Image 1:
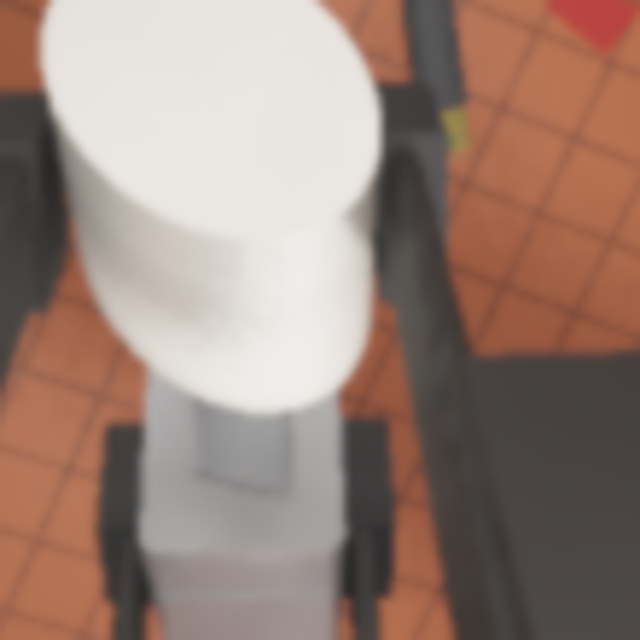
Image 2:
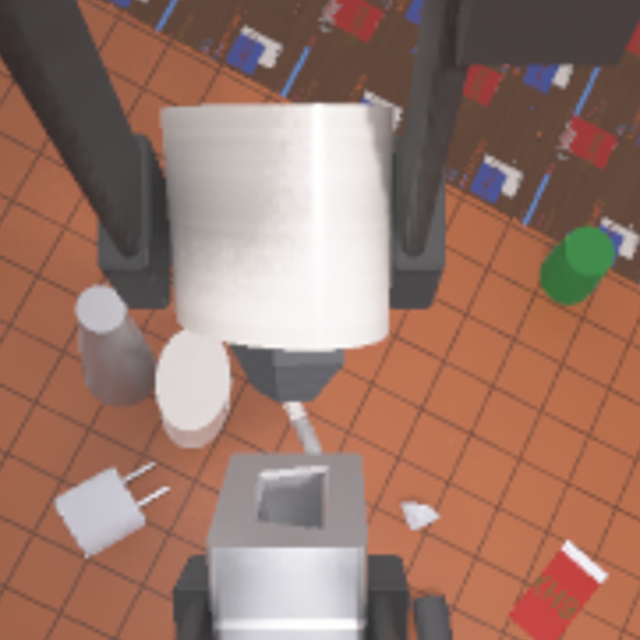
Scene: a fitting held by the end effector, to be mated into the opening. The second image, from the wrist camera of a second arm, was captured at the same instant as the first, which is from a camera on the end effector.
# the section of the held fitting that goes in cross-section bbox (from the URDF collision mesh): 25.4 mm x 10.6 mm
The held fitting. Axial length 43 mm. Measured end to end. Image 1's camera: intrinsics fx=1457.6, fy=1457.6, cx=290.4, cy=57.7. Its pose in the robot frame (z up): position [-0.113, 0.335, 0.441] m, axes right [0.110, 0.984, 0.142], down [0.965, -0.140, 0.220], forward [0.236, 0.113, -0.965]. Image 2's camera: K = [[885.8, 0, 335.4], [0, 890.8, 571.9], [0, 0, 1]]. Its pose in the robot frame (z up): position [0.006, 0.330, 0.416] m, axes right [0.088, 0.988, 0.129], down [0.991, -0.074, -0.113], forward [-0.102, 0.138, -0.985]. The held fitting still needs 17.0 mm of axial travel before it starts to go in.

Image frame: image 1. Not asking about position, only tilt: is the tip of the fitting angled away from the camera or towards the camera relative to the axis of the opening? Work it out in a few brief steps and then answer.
If it were straight, the fitting would be seen about 33° from end-on
It's seen about 35° from end-on
Its rear end leans 35 - 33 = 2° away from the camera, so its tip points towards the camera
Answer: towards
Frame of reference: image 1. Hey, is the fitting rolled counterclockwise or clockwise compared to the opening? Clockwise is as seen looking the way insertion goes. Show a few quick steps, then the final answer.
Across its tip, its midline runs from (204, 318) to (243, 299)
Matched to the opening, that would run from (202, 309) to (246, 308)
So it's rolled about 28° counterclockwise
Answer: counterclockwise
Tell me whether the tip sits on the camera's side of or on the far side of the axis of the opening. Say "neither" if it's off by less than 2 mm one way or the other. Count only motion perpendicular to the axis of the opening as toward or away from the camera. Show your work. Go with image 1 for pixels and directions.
Image 1: tip at (224, 309), opening at (242, 400)
Image 2: tip at (280, 394), opening at (292, 494)
Let g be the gap along the axis, d the offset away from image 1's camera, and s the offset to the right in image 1
s ≈ -1.4 mm
In image 1 it looks 11.2 mm out along the axis: 0.49 g + 0.87 d + 0.01 s = 11.2
In image 2 it looks 16.9 mm out along the axis: 0.92 g + 0.39 d + 0.01 s = 16.9
Solving: g = 17.0 mm, d = 3.3 mm
Answer: far side
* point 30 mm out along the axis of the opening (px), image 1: (233, 272)
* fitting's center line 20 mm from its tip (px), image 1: (216, 209)
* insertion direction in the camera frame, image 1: [0.01, 0.67, 0.74]
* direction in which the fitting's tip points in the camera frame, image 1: [0.01, 0.70, 0.72]
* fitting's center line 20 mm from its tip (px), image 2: (277, 269)
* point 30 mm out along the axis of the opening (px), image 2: (287, 319)
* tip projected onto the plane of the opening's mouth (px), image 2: (283, 487)
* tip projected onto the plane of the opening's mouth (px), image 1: (229, 378)
